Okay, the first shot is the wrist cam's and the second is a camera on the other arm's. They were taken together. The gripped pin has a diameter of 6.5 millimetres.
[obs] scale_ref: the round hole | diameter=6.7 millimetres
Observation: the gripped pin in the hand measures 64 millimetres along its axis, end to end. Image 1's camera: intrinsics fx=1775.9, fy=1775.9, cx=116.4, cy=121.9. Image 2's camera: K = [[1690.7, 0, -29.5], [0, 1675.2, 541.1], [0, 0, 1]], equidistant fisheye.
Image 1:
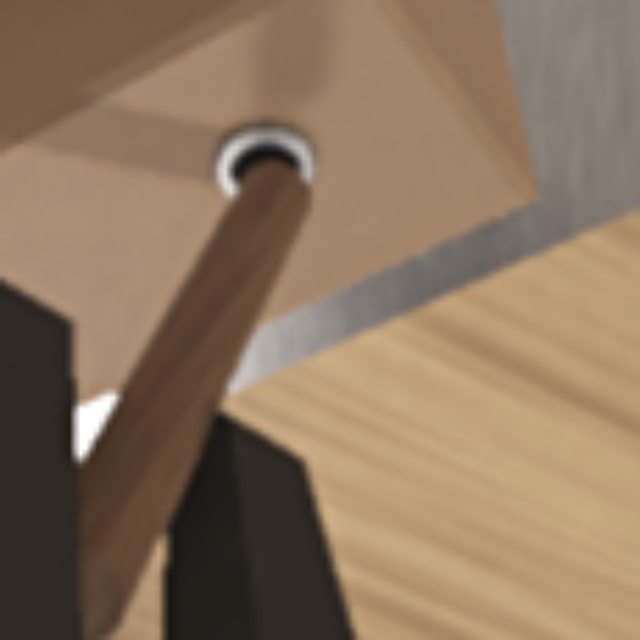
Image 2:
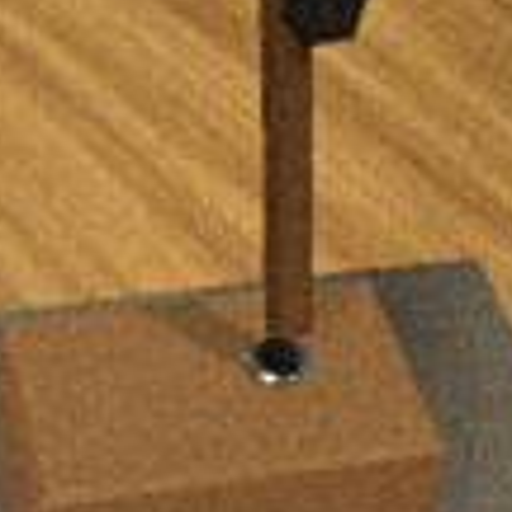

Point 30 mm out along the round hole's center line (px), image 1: [276, 420]
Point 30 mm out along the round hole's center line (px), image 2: [303, 185]
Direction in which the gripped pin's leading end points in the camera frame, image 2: [0.08, 0.88, 0.47]

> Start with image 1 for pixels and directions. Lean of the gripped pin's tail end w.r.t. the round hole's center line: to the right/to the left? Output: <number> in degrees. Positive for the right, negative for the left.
-11

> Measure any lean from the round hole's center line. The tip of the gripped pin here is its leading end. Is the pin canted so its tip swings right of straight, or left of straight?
Right
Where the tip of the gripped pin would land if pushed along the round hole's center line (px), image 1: [273, 164]
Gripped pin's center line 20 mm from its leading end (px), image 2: [288, 186]

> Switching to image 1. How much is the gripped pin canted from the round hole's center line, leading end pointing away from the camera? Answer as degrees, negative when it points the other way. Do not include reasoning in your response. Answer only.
21

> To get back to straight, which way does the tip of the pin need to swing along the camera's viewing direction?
Toward the camera
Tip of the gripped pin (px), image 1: [275, 197]
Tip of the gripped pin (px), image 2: [289, 329]
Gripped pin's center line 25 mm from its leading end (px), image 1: [216, 310]
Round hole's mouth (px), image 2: [278, 354]
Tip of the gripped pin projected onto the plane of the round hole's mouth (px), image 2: [285, 352]
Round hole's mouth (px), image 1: [265, 170]
